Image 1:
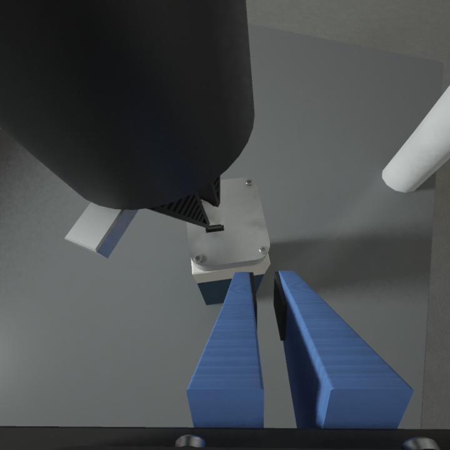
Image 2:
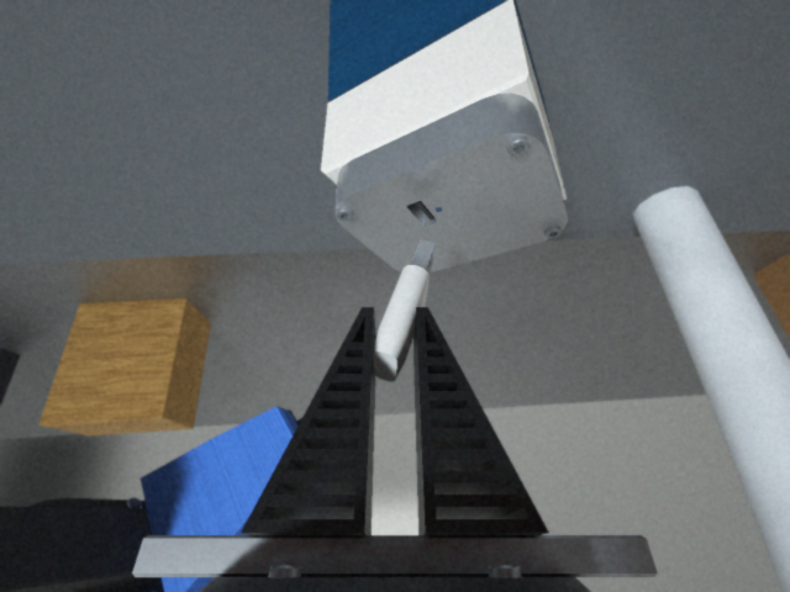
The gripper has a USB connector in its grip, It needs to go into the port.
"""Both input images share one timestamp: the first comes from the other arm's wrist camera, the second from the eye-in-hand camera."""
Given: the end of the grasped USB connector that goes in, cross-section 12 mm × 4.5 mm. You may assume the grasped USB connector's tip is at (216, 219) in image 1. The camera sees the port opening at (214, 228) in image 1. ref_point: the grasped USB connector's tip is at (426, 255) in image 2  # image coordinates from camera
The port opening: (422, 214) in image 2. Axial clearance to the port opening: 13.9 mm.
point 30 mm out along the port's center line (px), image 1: (212, 207)
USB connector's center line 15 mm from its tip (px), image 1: (207, 213)
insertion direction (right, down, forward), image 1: [0.00, 0.41, 0.91]
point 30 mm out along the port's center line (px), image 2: (426, 303)
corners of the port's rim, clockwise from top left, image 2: (405, 206), (420, 200), (439, 222), (424, 227)
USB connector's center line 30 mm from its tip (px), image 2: (395, 338)
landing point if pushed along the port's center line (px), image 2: (424, 216)
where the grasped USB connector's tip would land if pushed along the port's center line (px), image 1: (216, 228)
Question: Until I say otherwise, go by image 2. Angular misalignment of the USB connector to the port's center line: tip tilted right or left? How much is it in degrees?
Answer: right, 16.6°
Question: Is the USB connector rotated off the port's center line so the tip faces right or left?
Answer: right
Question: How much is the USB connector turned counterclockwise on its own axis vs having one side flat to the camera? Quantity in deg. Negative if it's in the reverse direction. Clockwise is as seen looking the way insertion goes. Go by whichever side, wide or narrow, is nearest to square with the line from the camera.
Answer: 8.5
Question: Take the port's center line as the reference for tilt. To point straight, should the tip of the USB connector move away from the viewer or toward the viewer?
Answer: toward
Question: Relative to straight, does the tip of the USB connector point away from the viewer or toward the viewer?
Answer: away
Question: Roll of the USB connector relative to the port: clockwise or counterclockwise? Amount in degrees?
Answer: clockwise, 30.7°
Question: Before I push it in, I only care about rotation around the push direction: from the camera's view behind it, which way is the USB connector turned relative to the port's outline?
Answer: Clockwise
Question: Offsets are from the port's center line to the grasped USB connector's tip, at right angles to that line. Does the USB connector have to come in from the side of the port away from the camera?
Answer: Yes
